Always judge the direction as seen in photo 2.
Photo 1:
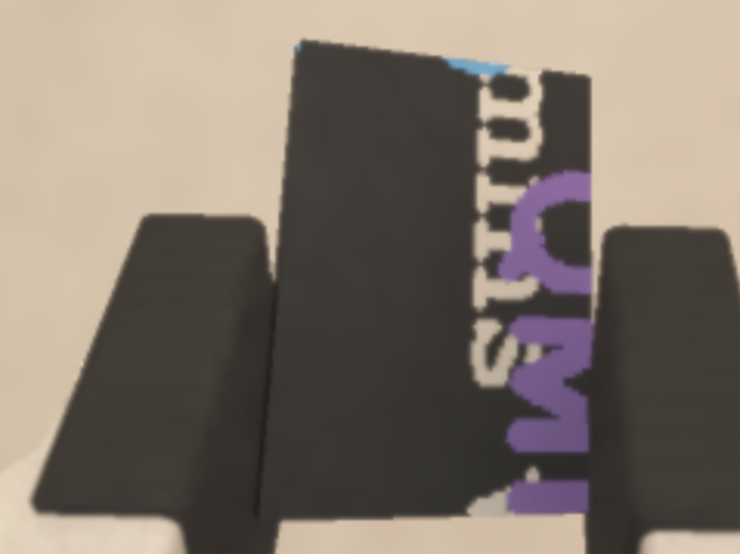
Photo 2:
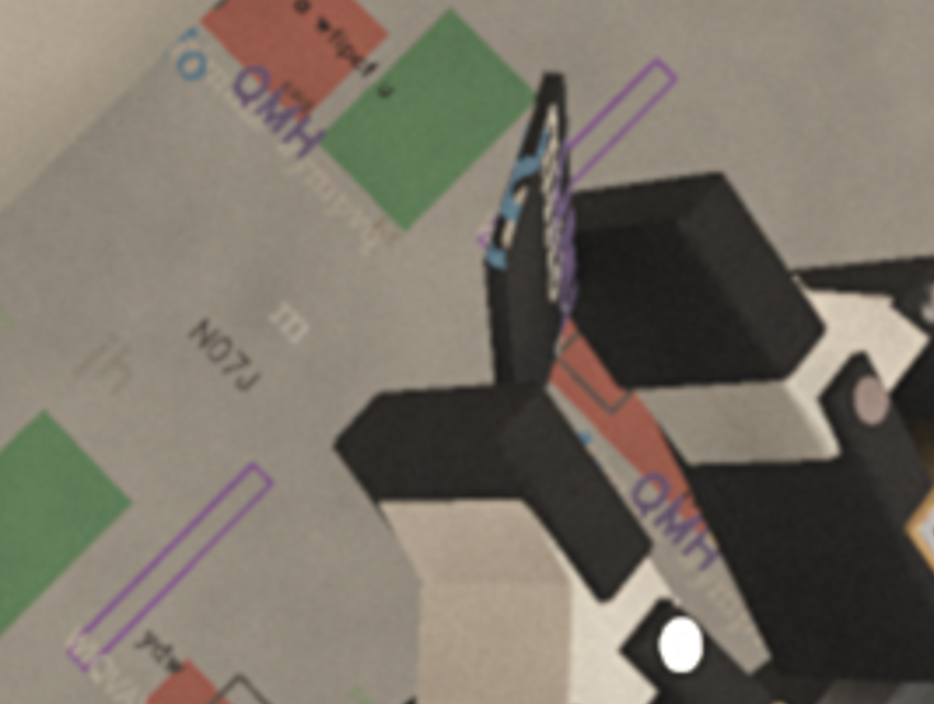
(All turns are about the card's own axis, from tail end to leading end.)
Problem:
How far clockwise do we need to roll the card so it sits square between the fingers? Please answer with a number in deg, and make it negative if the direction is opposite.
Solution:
22.0
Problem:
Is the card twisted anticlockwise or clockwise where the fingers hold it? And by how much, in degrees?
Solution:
22.0 deg anticlockwise
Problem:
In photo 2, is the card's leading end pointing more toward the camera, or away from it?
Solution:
toward
